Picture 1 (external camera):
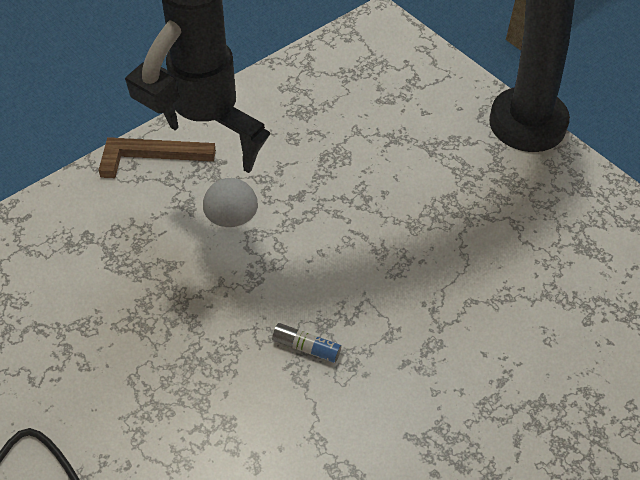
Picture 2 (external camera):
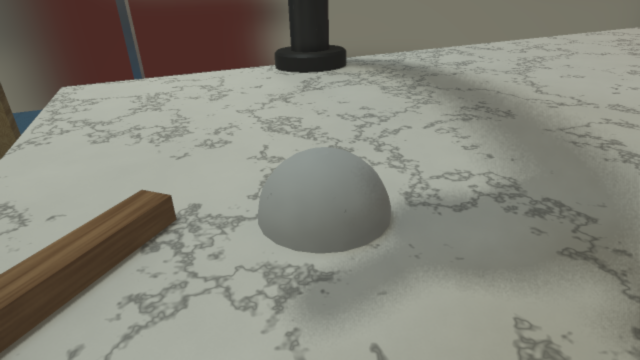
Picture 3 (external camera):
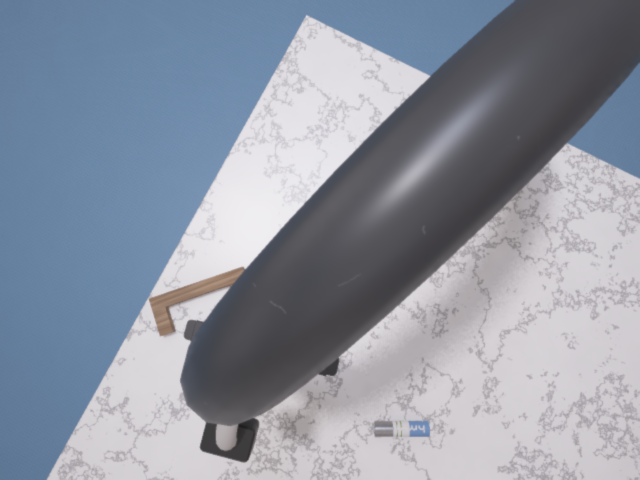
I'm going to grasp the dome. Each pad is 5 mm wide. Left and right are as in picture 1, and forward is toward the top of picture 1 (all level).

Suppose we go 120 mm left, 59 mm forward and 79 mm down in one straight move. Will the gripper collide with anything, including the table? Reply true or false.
false
